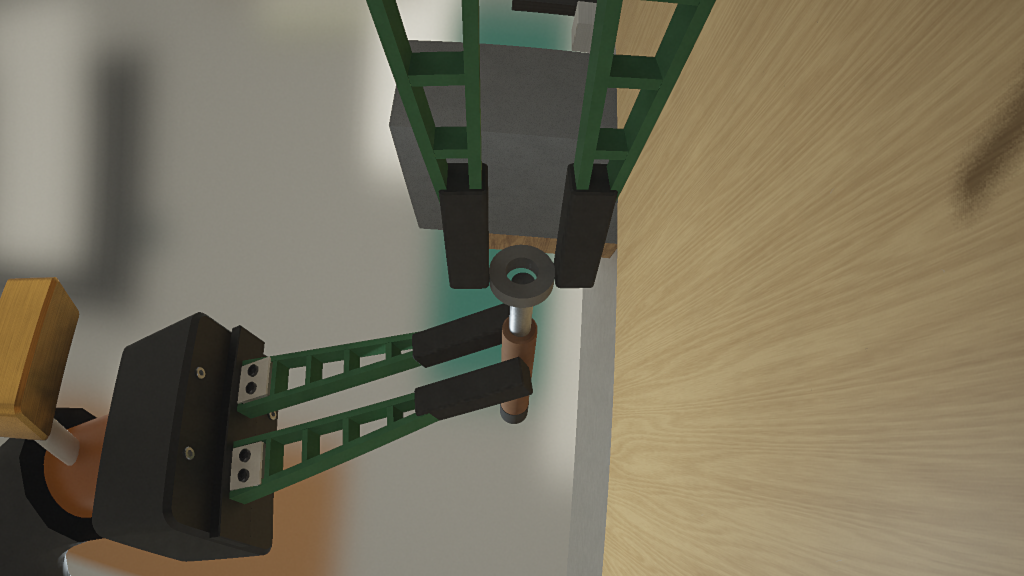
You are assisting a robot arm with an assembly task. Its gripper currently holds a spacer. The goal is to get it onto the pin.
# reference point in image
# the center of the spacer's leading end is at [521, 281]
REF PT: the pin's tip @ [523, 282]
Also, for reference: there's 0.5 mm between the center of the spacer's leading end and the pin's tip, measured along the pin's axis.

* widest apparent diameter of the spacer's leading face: 65 px
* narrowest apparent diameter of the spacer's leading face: 53 px
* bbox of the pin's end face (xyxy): [511, 272, 535, 292]
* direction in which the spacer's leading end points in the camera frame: [-0.02, 0.56, 0.83]
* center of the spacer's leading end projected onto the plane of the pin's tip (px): [521, 282]
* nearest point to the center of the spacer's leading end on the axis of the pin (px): [523, 281]

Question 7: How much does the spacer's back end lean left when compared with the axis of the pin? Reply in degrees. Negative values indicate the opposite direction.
0

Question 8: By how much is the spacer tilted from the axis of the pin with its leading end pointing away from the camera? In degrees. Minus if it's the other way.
0

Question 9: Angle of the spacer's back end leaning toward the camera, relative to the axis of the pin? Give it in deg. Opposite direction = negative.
0
